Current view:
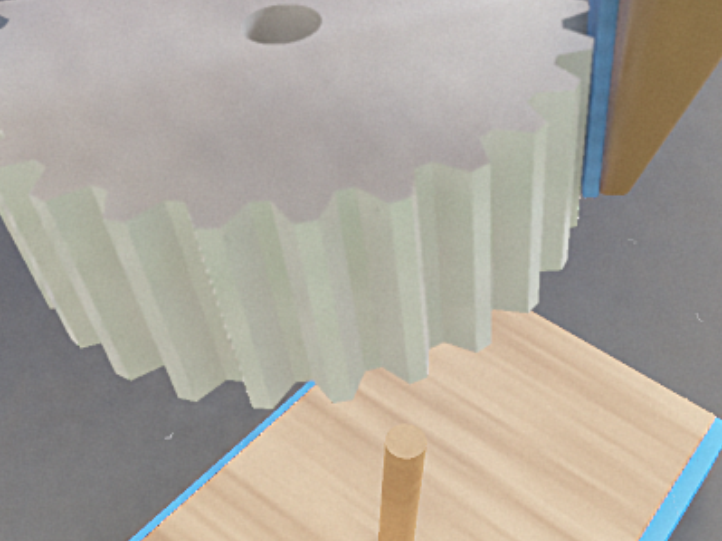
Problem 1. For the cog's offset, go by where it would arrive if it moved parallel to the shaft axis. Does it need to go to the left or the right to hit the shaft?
right
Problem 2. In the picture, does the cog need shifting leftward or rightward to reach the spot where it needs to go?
It needs shifting rightward.
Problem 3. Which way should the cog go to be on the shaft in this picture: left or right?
right
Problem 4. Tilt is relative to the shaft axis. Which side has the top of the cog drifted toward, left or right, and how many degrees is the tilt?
Left, 8°
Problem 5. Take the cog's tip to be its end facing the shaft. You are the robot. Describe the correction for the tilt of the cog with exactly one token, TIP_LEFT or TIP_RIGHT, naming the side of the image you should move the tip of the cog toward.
TIP_LEFT
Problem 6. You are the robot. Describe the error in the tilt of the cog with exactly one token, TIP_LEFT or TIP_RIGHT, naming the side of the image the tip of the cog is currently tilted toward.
TIP_RIGHT
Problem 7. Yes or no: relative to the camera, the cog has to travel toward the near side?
No
